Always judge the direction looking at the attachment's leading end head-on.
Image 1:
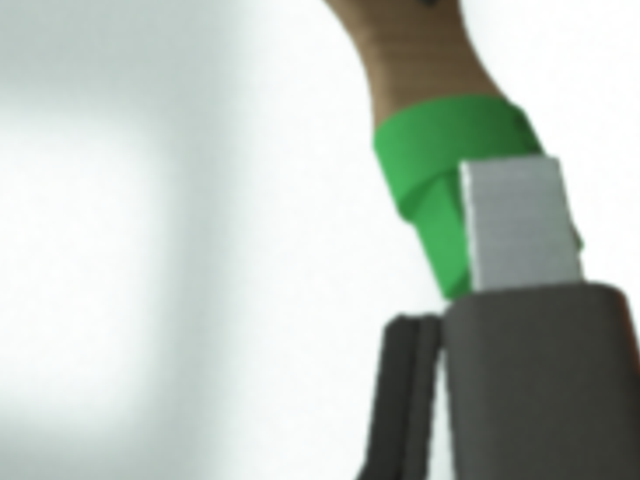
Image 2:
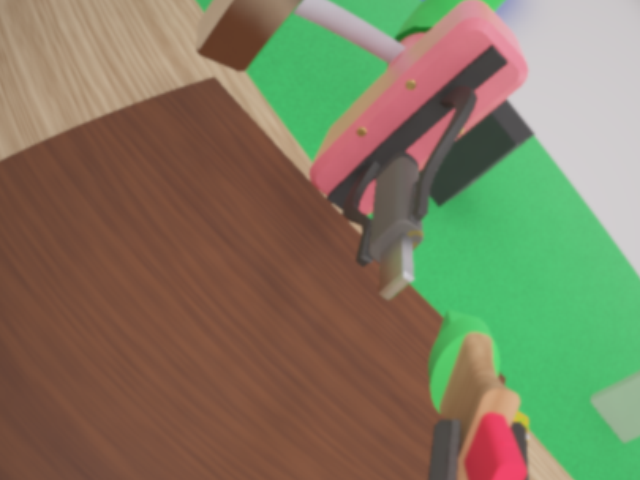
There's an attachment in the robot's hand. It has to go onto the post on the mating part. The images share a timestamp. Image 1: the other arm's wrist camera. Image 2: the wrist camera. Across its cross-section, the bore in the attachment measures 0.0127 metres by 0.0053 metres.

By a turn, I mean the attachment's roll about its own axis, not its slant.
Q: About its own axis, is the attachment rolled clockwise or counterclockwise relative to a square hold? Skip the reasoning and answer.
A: counterclockwise
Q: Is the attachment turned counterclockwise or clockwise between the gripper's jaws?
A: counterclockwise
